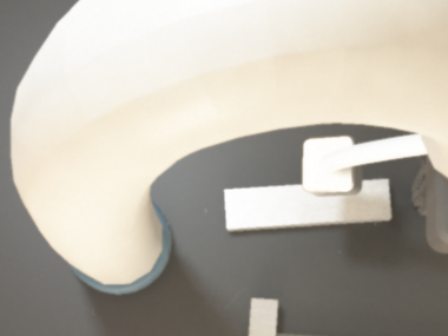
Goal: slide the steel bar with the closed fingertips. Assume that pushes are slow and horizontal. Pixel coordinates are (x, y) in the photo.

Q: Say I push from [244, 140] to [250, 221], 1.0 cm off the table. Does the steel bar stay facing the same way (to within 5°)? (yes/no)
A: no
